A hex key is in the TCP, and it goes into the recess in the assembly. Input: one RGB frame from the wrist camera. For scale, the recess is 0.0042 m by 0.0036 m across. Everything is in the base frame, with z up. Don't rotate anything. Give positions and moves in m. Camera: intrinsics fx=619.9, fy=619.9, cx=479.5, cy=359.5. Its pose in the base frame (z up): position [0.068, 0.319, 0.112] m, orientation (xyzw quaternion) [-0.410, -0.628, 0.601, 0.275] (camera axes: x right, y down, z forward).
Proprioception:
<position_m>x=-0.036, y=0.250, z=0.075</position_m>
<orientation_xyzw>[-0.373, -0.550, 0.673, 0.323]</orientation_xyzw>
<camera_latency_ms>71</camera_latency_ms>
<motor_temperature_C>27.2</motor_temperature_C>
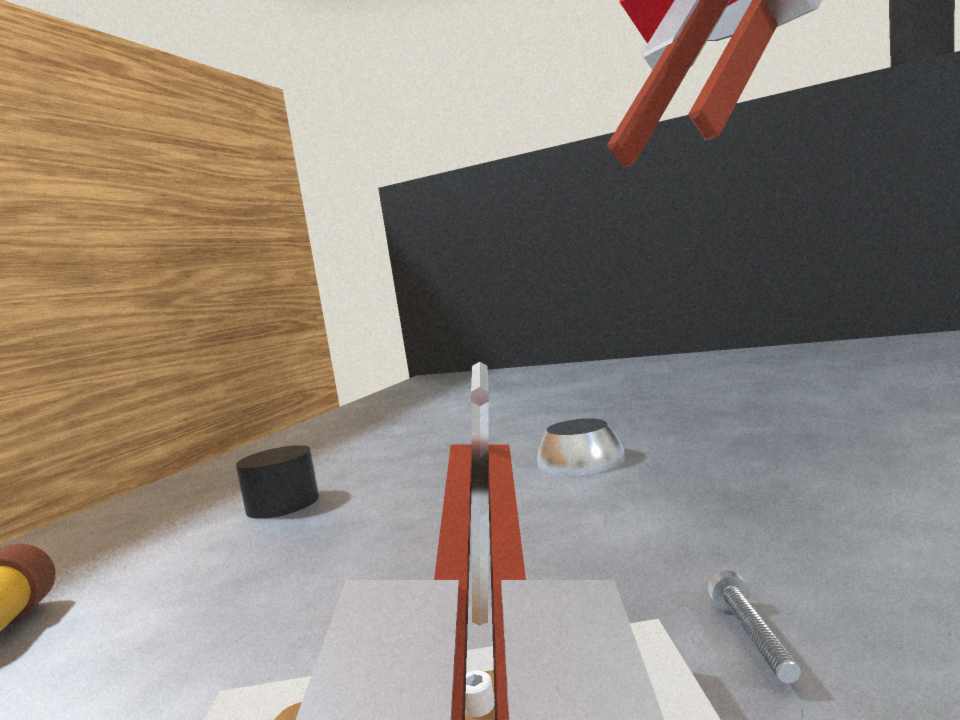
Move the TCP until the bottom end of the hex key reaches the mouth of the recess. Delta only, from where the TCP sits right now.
x=0.006, y=0.000, z=-0.010
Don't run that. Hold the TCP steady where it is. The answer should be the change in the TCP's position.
x=0.000, y=0.000, z=0.000
